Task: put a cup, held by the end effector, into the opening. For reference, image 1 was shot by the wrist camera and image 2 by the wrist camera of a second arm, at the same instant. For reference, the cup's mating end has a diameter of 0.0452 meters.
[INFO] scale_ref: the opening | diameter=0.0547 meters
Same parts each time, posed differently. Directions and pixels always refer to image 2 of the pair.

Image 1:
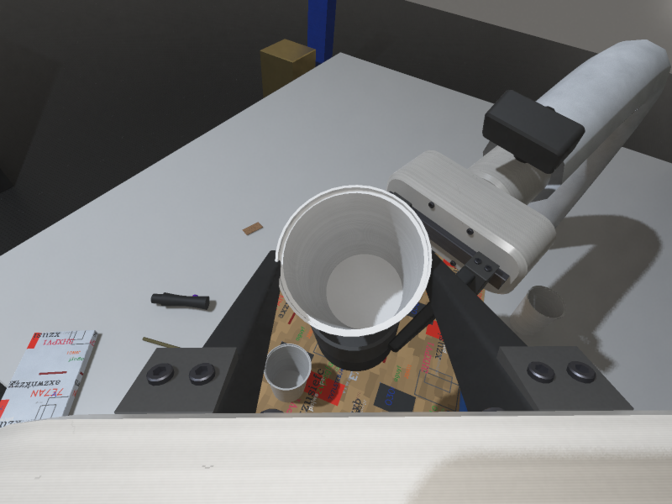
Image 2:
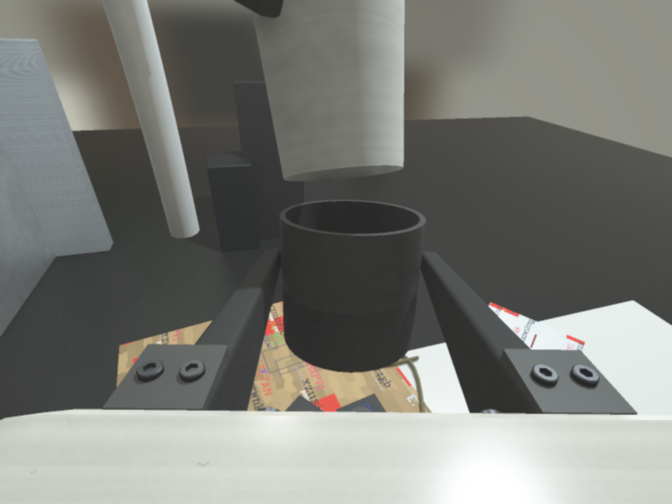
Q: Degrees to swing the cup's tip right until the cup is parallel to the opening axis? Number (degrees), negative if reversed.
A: -7
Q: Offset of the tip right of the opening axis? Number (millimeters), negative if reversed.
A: -4.1
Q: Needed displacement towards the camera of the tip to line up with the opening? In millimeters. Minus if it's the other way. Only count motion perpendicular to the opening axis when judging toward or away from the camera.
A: -4.5
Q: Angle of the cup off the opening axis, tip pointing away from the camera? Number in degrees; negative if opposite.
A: -12
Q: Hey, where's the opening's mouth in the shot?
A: (352, 214)
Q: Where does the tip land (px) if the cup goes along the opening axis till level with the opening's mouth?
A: (342, 216)

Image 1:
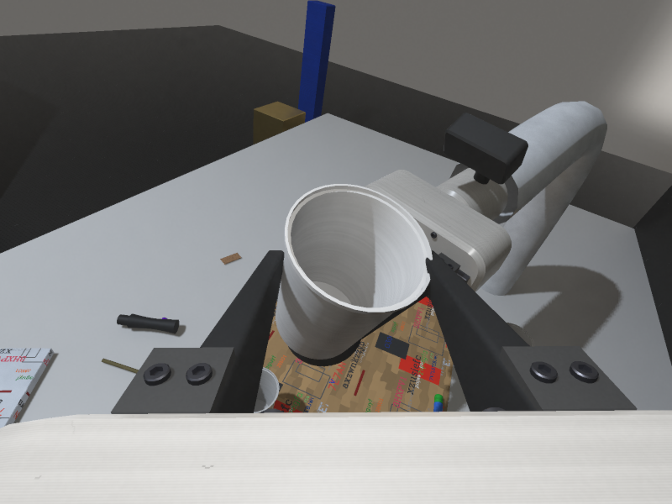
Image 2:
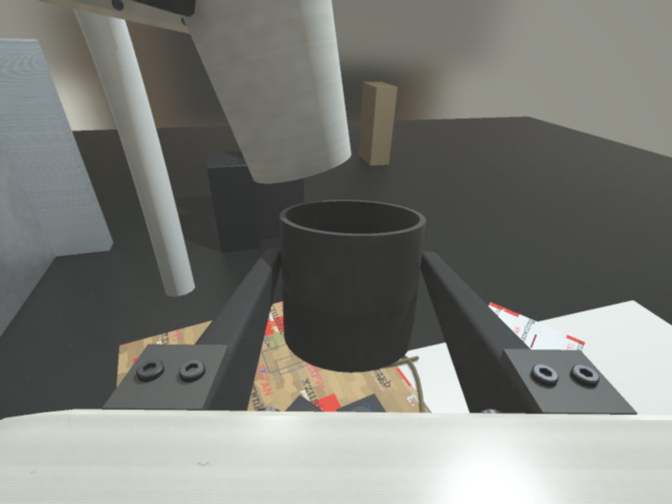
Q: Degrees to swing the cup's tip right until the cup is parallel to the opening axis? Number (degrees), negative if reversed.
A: -14
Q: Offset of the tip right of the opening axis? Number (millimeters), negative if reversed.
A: -21.9
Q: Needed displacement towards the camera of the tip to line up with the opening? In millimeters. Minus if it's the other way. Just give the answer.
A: 22.6
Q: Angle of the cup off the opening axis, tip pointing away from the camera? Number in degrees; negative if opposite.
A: 8
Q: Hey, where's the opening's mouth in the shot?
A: (352, 214)
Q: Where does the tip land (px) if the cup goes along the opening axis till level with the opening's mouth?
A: (302, 202)

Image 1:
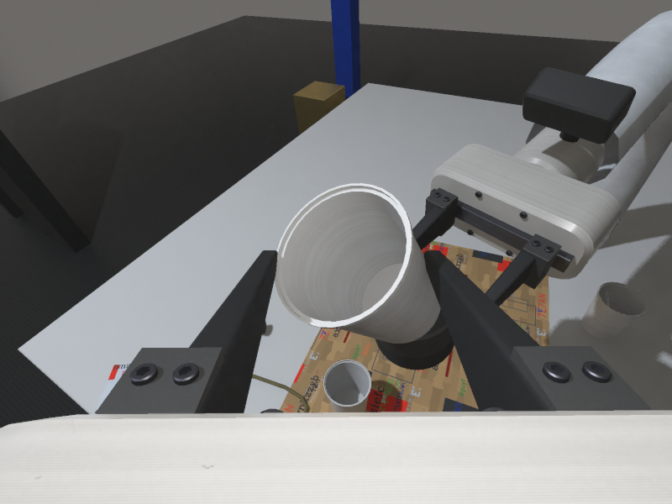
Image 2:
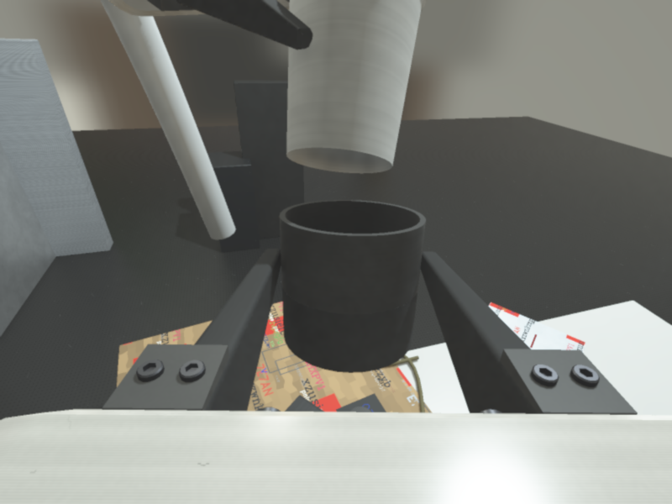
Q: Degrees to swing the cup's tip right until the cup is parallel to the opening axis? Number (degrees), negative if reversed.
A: 4
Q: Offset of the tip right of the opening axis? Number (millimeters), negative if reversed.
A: -6.1
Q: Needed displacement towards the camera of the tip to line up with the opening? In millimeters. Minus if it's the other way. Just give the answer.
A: 14.2
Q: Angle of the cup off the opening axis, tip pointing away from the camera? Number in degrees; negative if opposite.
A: -18
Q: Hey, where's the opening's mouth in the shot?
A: (352, 214)
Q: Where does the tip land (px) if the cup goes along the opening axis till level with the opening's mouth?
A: (338, 206)

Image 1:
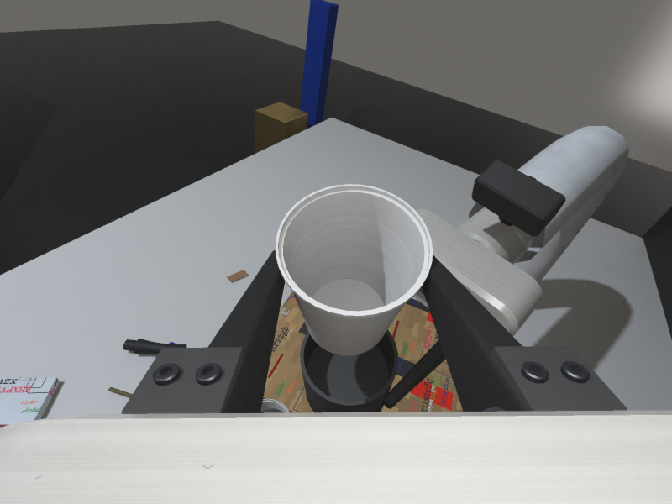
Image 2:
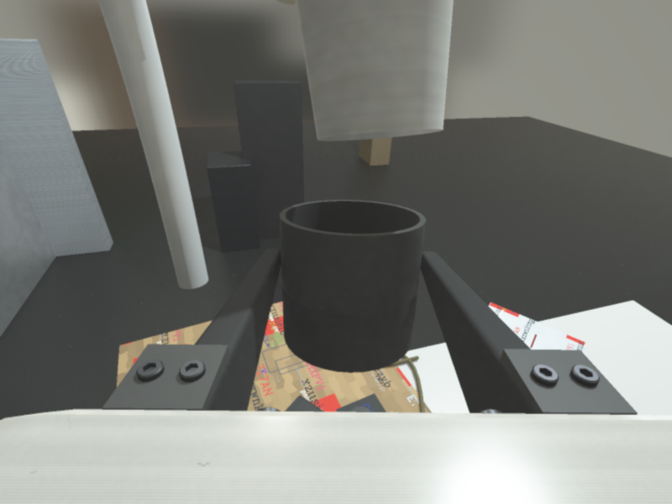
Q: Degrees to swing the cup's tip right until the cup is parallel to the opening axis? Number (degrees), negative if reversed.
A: -6
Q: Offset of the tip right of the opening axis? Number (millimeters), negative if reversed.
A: 8.7
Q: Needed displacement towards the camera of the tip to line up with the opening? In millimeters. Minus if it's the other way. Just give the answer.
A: -3.8
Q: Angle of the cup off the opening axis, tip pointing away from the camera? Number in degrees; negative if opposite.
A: -4
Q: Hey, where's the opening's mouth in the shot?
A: (352, 214)
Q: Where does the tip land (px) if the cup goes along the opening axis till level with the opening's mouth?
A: (373, 217)

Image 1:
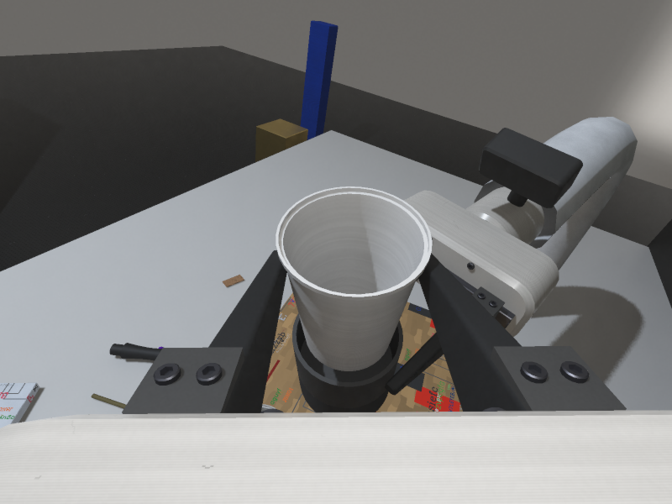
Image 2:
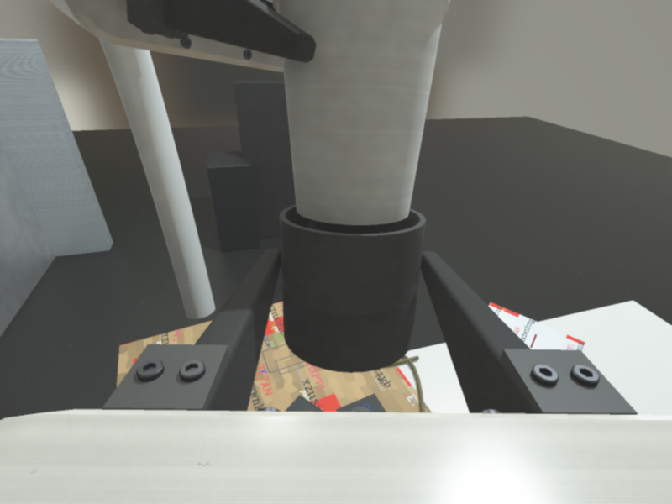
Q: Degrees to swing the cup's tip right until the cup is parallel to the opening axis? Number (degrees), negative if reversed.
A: 0
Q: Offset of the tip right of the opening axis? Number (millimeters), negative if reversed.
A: 0.0
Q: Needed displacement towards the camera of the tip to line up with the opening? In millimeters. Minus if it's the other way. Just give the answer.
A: 0.0
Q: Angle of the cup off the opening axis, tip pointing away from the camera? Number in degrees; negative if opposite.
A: 0
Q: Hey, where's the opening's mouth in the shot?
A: (352, 214)
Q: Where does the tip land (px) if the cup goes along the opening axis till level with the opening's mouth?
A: (352, 214)

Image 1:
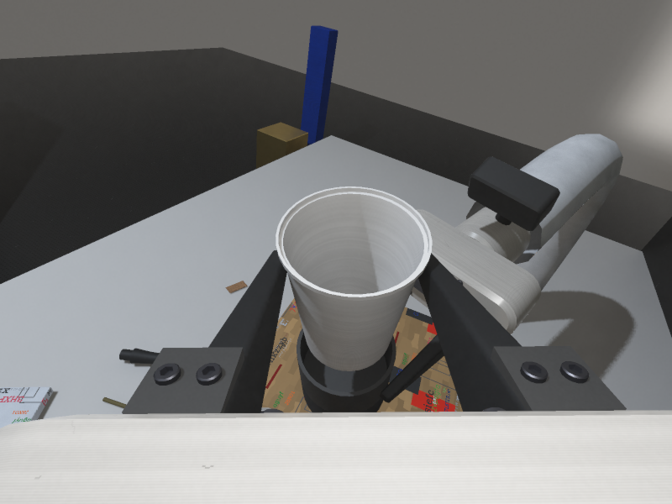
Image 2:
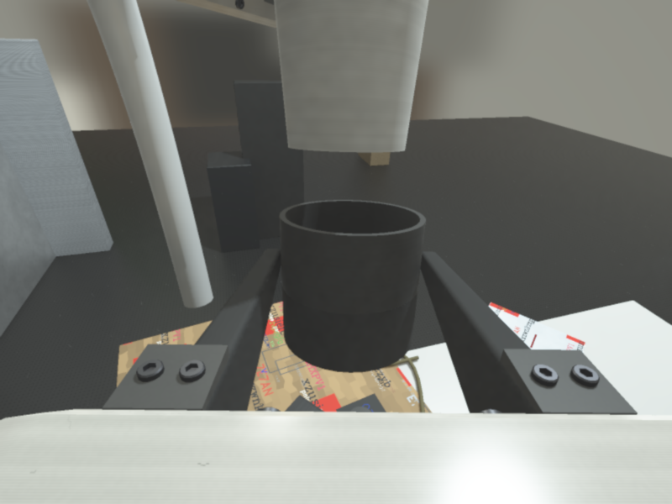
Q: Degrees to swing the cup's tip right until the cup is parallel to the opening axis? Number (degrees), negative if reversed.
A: 0
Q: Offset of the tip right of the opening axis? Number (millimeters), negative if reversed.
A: -3.3
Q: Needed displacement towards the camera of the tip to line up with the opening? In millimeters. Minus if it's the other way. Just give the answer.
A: 2.8
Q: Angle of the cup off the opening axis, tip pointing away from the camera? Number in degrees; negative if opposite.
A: 0
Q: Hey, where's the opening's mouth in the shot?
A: (352, 214)
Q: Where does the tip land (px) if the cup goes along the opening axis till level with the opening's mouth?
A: (344, 212)
